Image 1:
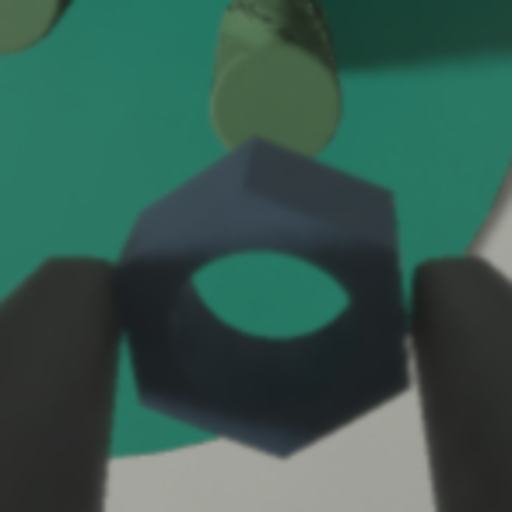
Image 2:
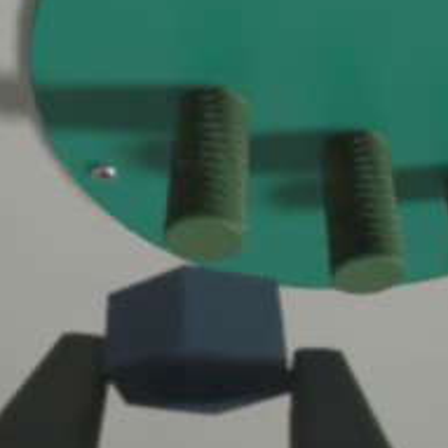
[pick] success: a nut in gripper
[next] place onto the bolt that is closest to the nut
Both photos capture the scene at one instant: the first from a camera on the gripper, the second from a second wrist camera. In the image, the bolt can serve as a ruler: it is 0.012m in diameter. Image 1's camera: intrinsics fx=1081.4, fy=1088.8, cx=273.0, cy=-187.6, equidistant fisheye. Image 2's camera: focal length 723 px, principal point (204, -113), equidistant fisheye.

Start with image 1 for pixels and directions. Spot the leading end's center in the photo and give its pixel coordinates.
(274, 266)

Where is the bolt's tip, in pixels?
(276, 108)

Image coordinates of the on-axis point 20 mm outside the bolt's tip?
(279, 203)

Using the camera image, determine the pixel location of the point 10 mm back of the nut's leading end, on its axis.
(263, 333)

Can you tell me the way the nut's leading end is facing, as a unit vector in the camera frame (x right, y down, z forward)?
[0.07, -0.07, 0.99]

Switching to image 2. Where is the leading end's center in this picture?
(198, 308)

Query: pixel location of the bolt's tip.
(204, 242)

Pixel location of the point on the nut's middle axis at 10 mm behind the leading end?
(200, 383)

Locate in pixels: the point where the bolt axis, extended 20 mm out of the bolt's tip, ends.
(195, 372)

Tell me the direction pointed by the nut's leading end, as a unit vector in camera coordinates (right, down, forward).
[-0.03, -0.48, 0.88]

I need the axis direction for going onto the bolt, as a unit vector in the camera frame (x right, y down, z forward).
[0.05, -0.48, 0.87]

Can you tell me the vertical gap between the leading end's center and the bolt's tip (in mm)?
15 mm

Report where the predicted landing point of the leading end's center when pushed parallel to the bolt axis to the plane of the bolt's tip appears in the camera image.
(205, 211)

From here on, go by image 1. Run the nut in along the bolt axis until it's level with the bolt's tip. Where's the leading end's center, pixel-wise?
(273, 190)

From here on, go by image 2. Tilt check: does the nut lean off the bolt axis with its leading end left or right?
left

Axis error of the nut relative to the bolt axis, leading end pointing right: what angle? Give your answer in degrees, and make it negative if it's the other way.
-4.7

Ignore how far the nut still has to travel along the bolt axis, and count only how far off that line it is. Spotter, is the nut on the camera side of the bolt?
Yes

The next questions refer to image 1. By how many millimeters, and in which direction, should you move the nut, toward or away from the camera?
8 mm toward the camera

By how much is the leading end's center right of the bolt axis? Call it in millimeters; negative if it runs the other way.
0
